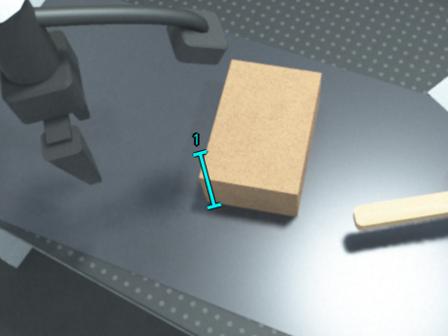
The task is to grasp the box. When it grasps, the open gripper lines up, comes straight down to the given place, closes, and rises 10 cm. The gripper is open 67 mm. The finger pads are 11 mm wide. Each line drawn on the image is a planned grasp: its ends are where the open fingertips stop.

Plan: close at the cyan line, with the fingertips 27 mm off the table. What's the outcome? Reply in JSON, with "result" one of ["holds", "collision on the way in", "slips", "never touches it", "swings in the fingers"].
{"result": "slips"}
